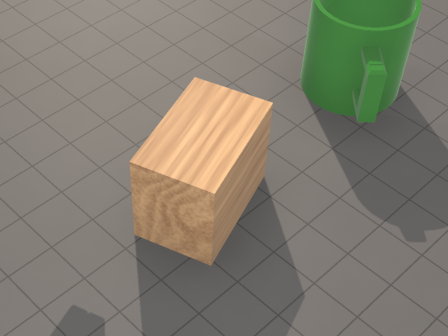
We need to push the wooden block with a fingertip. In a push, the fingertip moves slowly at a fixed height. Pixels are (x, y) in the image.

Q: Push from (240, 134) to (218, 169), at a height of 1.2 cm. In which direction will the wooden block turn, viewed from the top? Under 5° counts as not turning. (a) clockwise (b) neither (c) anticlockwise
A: b
